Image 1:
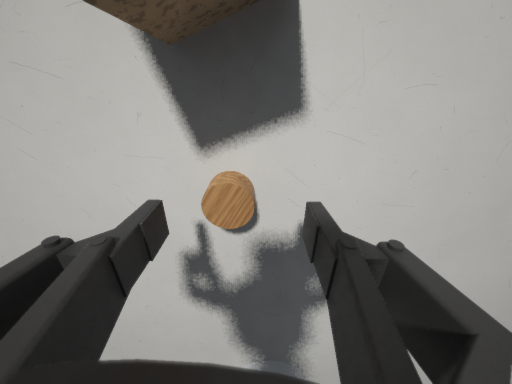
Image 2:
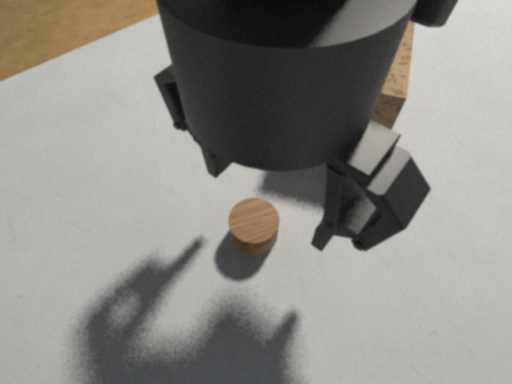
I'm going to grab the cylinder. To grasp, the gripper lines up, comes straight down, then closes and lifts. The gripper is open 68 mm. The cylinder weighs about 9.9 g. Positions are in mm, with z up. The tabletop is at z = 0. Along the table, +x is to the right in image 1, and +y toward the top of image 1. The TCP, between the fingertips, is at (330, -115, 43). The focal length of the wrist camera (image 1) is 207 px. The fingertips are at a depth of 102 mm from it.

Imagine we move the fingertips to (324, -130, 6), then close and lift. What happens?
It's held firmly, and lifts cleanly.

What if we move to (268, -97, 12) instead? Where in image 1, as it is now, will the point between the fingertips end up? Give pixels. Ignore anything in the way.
(133, 161)

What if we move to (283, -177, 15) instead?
(180, 266)

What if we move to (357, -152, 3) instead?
(278, 229)

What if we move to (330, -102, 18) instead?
(238, 173)

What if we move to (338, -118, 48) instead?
(252, 228)
